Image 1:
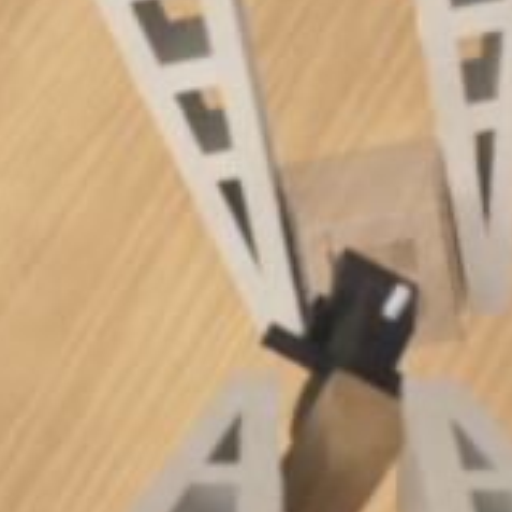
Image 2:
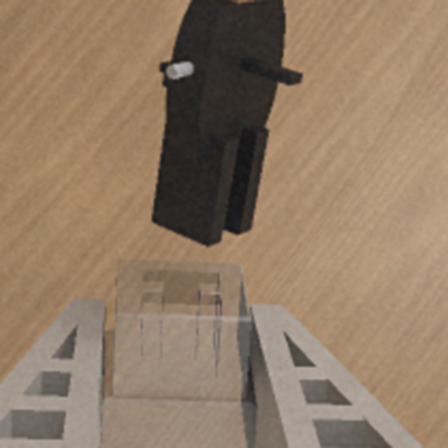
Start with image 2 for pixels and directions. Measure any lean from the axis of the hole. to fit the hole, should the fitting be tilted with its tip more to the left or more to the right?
right
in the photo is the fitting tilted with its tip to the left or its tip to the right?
left
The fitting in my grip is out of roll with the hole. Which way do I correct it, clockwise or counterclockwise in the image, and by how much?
Counterclockwise, by 40°.
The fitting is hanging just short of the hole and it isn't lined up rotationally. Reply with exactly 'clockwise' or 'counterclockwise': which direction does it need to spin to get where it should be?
counterclockwise
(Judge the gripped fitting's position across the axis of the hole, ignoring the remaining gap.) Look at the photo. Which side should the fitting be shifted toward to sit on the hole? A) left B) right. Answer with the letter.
A
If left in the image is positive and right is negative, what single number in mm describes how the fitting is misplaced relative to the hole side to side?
-2 mm
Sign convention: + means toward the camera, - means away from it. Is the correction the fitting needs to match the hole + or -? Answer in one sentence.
The correction is -.
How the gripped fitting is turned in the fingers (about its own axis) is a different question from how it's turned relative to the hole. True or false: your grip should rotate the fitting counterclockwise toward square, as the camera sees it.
True
